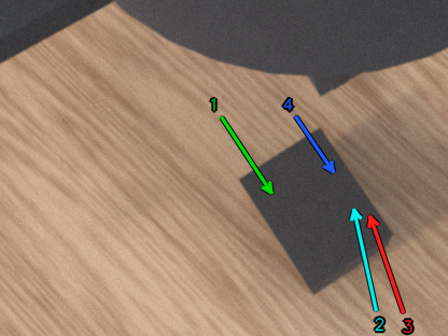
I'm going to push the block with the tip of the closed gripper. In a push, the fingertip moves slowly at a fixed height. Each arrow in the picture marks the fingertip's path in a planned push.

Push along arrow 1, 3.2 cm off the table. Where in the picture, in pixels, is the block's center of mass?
(316, 214)

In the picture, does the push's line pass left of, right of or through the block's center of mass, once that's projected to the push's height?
Left of it

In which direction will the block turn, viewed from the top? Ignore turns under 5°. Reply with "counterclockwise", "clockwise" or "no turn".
counterclockwise
